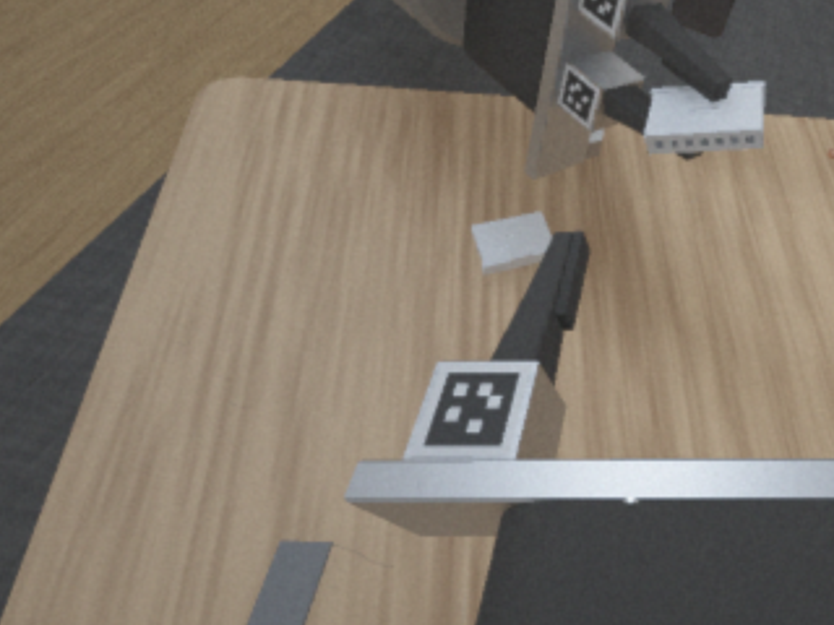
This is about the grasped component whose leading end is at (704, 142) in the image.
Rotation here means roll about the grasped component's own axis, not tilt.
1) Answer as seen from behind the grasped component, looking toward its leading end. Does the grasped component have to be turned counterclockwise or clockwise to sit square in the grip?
Counterclockwise
